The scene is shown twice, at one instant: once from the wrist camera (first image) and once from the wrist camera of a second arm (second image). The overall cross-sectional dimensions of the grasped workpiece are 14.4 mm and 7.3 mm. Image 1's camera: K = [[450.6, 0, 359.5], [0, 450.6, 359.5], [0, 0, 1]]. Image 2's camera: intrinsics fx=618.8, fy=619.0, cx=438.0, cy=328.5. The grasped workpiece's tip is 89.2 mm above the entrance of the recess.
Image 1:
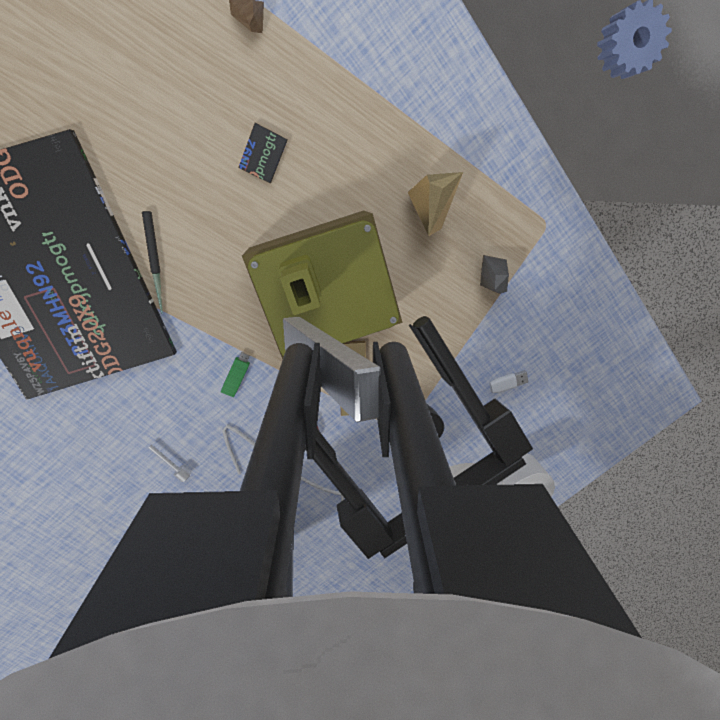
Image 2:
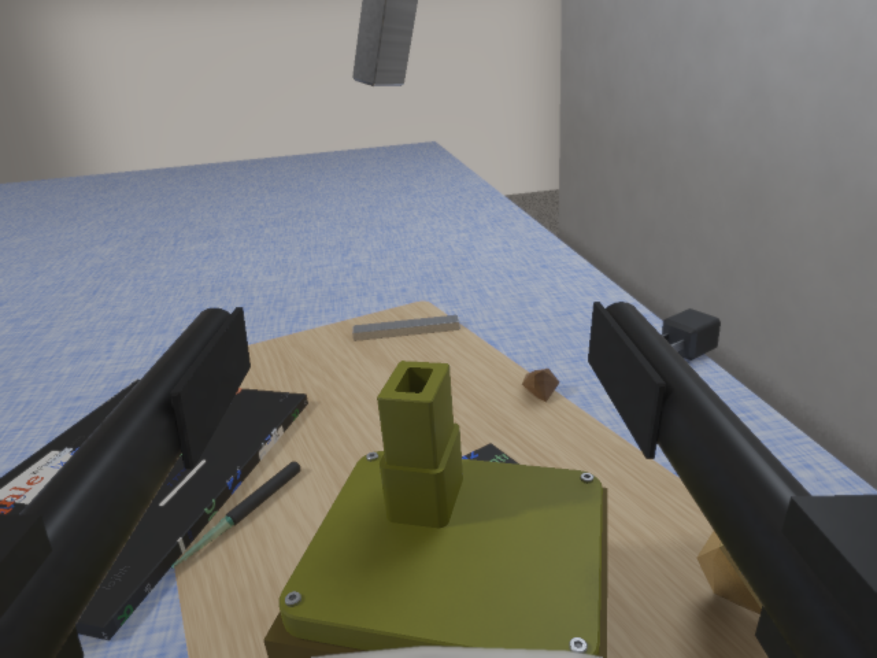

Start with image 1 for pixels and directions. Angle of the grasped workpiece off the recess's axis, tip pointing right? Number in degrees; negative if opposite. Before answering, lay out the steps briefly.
Tip at (292,333)
50 mm back along its center line: (329,363)
If it were straight, that would be at (289,380)
The difference has a component of 40.5 px right
At about 3.12 px/mm, that's 40.5 / 3.12 = 13.0 mm
Its tail end leans asin(13.0 / 50) = 15° that way, so its tip points left
Answer: -15
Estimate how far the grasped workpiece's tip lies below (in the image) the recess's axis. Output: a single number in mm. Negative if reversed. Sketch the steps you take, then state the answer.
Tip at (292,333), recess at (300,292)
Gap along the axis ≈ 89.2 mm
Pushed straight in, it lands at (294,290)
Its miss has a component of 2.6 px up in the image
Scale that way ≈ 1.63 px/mm
Offset = 2.6 / 1.63 = 1.6 mm
Answer: -1.6
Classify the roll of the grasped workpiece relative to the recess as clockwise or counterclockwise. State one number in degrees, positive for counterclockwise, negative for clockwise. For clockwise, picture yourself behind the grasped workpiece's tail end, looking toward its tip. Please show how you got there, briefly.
Across its tip, its midline runs from (291,318) to (293,348)
Matched to the recess, that would run from (286,319) to (297,347)
So it's rolled about 16° clockwise
Answer: -16
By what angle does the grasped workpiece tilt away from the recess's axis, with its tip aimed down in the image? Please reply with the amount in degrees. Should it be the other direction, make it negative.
5
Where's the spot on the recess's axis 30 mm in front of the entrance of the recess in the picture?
(300,304)
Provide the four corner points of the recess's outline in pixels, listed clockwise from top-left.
(289,282), (303,277), (311,302), (298,307)
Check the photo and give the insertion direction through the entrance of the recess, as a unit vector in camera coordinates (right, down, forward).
[-0.12, -0.35, 0.93]
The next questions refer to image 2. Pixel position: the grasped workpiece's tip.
(378,83)
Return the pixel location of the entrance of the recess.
(414,379)
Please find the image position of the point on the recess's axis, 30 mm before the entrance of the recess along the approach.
(406,293)
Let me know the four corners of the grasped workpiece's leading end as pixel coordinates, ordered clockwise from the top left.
(354,80), (383,81), (401,86), (373,86)
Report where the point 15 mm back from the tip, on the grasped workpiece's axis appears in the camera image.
(387,22)
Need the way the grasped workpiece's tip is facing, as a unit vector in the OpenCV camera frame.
[-0.20, 0.86, 0.47]
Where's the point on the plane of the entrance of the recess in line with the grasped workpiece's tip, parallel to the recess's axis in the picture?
(408,375)
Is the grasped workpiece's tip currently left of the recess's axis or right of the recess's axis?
Left
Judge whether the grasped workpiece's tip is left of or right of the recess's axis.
Left
